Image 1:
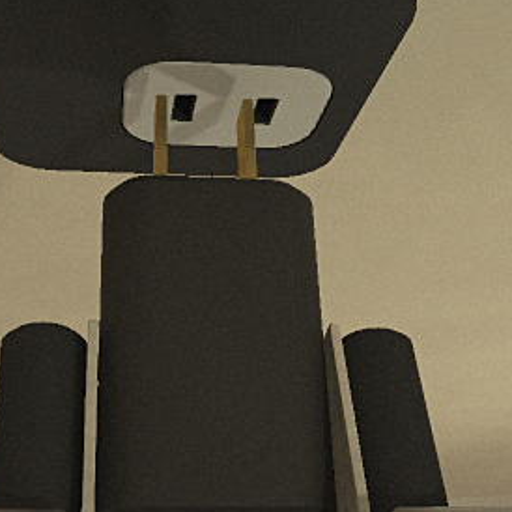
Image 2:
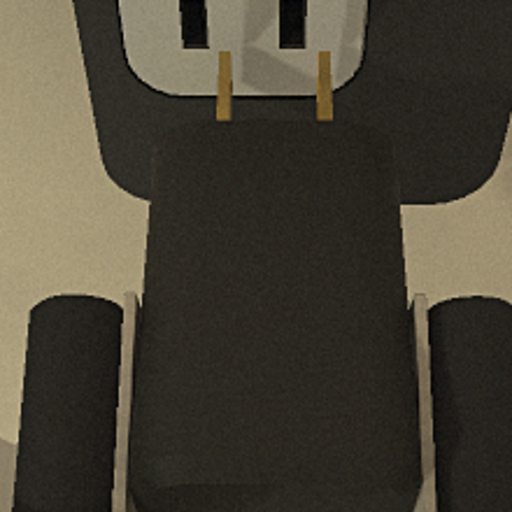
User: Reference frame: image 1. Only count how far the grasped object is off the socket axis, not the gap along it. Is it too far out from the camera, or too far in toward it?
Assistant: Too far in toward the camera, 5 mm.

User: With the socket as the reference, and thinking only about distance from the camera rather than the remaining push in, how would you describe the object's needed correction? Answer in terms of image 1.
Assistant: Further from the camera

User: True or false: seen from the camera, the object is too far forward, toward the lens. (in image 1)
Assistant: True

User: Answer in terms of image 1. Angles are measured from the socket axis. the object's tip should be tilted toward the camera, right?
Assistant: yes

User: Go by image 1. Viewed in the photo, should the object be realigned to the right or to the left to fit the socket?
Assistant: Right
